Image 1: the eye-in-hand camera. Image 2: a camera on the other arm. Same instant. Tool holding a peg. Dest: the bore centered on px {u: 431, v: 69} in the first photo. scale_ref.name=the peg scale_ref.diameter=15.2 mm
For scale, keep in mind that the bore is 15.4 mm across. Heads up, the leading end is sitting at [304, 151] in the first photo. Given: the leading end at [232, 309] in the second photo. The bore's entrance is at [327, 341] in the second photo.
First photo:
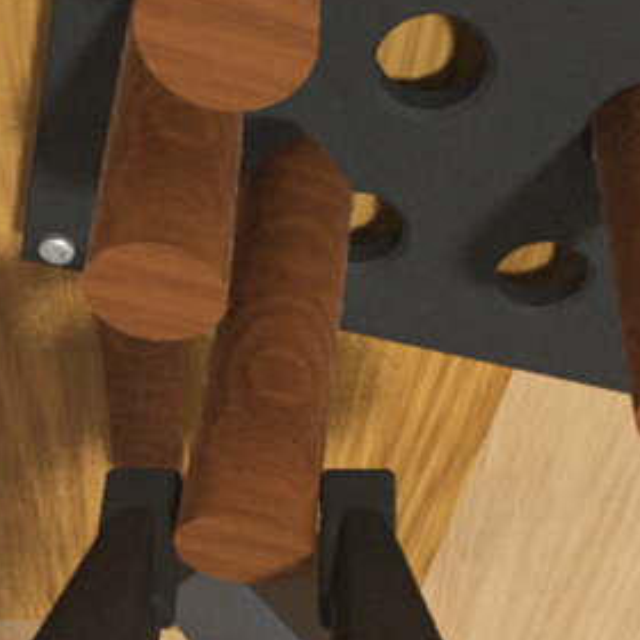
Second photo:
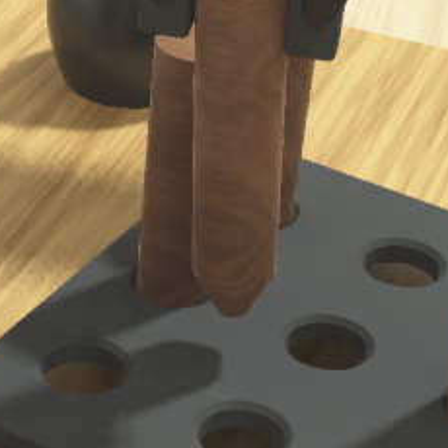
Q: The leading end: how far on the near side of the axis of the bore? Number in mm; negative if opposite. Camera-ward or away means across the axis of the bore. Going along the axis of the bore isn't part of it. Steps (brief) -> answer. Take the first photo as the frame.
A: The first photo: leading end at [304, 151], bore at [431, 69]
The second photo: leading end at [232, 309], bore at [327, 341]
Let g be the gap along the axis, d the offset away from the first photo's camera, and s the offset to the right in the first photo
s ≈ -17.6 mm
In the first photo it looks 9.3 mm out along the axis: 0.61 g + 0.79 d + 0.07 s = 9.3
In the second photo it looks 3.2 mm out along the axis: 0.82 g - 0.58 d - 0.02 s = 3.2
Solving: g = 8.3 mm, d = 6.9 mm
Answer: -6.9
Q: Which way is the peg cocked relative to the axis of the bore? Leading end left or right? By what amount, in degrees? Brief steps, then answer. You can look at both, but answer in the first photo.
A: Leading end at [304, 151]
50 mm back along its center line: [258, 449]
If it were straight, that would be at [291, 450]
The difference has a component of 32.7 px left
At about 8.75 px/mm, that's 32.7 / 8.75 = 3.7 mm
Its back end leans asin(3.7 / 50) = 4° that way, so its leading end points right
Answer: 4° right
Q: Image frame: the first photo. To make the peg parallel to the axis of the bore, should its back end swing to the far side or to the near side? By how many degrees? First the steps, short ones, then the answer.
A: Leading end at [304, 151]
50 mm back along its center line: [258, 449]
If it were straight, that would be at [291, 450]
The difference has a component of 0.1 px to the near side
At about 4.99 px/mm, that's 0.1 / 4.99 = 0.0 mm
Its back end leans asin(0.0 / 50) = 0° that way
Answer: 0°
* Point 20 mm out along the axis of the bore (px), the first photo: [436, 171]
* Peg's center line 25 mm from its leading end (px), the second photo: [236, 188]
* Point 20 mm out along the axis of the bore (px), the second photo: [342, 251]
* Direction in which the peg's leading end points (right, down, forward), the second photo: [0.02, 0.76, 0.65]
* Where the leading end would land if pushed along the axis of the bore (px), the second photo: [228, 346]
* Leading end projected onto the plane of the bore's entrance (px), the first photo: [305, 111]
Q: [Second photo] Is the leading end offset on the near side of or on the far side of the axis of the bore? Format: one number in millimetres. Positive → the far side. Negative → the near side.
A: -5.7
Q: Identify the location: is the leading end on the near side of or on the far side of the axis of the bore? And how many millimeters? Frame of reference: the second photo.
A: 5.7 mm to the near side
